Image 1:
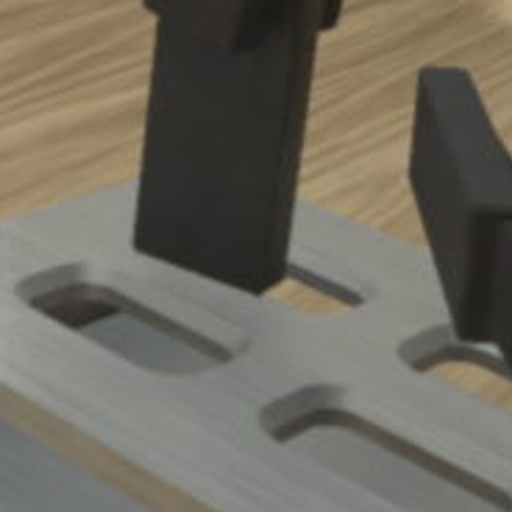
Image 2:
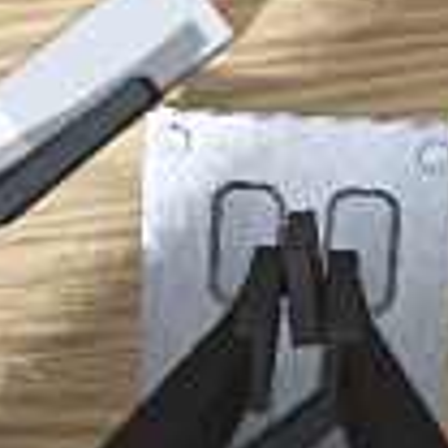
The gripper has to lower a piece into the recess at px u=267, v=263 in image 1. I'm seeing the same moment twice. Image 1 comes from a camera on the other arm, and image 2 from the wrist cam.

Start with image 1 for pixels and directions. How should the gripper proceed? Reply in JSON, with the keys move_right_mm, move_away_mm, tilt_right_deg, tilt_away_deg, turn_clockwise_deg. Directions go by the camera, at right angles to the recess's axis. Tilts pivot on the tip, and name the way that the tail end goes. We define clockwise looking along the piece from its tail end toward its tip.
{"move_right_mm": 6.5, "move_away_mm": 8.2, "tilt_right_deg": 0, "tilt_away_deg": 0, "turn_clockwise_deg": 11}
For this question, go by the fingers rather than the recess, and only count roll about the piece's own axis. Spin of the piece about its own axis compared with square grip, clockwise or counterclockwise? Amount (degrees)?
counterclockwise, 11°
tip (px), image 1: x=206, y=269
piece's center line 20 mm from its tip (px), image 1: x=228, y=95
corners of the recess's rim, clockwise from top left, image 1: x=159, y=240, x=224, y=217, x=377, y=286, x=314, y=313
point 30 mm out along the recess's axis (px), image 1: x=299, y=7
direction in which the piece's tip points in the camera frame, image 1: [-0.10, 0.95, 0.29]
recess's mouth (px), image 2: x=360, y=254
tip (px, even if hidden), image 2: x=307, y=251
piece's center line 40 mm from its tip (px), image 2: x=302, y=297
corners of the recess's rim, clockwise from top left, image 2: x=335, y=195, x=393, y=198, x=385, y=311, x=328, y=308
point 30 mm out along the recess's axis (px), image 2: x=364, y=286
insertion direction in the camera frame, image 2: [0.04, -0.16, 0.99]
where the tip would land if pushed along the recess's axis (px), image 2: x=307, y=249
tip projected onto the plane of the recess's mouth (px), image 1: x=204, y=285
